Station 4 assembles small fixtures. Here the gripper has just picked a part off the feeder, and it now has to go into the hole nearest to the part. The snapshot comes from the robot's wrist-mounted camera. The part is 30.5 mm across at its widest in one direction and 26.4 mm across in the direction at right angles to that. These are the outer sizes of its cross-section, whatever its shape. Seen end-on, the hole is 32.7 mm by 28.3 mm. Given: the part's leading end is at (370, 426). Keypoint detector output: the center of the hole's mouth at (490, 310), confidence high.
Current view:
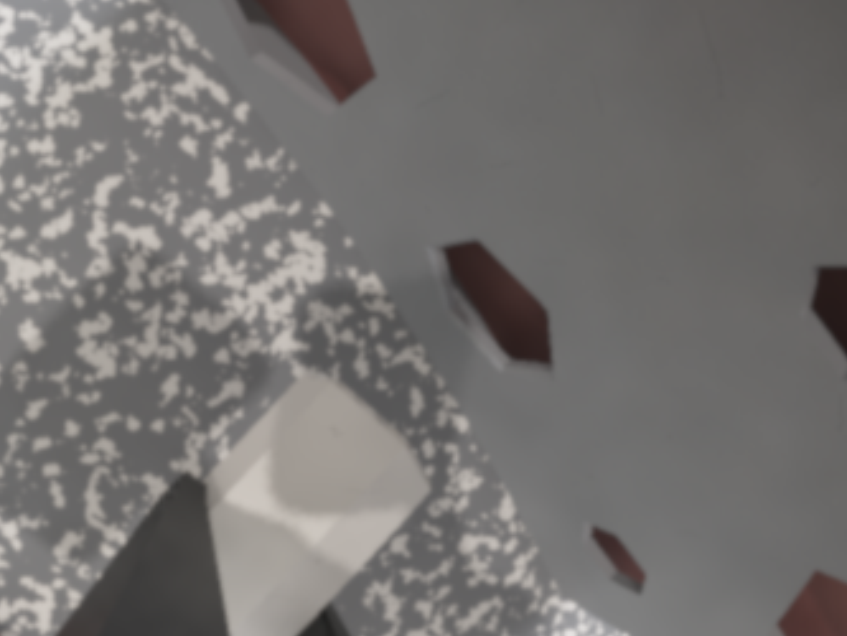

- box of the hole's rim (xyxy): [432, 243, 549, 374]
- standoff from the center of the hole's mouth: 32.8 mm
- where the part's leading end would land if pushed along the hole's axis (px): (497, 320)
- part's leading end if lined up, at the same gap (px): (362, 416)
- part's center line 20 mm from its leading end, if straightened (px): (282, 499)
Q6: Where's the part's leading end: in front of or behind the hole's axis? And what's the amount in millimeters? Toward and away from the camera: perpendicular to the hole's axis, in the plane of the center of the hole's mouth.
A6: 0.1 mm behind
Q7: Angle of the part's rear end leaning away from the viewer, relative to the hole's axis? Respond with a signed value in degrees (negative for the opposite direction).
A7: 3
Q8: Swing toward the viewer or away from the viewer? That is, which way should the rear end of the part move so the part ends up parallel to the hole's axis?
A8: toward
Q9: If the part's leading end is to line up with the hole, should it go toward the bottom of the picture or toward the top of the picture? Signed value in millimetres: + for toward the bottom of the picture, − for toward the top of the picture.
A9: -2.2
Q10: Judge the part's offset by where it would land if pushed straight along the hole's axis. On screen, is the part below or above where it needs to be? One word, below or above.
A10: below
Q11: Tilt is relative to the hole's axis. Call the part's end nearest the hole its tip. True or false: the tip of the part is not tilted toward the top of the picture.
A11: False
